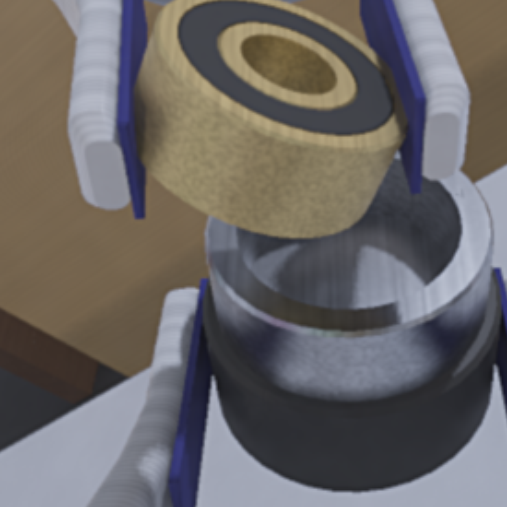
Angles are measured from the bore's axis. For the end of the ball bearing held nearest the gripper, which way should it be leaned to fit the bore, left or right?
left
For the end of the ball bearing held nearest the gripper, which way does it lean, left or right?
right
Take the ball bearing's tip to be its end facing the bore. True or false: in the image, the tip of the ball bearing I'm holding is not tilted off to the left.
False
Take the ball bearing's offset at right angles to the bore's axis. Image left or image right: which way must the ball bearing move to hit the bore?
Image right
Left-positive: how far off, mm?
8.2 mm
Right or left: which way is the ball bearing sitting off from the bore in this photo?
left
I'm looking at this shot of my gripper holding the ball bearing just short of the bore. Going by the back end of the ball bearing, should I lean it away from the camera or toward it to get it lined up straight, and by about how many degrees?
Toward the camera, 4°
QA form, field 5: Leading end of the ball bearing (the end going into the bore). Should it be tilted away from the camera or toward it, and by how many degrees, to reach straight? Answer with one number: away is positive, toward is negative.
4°
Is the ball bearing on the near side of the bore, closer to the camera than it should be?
Yes
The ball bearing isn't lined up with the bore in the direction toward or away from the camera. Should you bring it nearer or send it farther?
Farther
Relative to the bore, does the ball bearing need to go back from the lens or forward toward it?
Back from the lens, 6.0 mm.
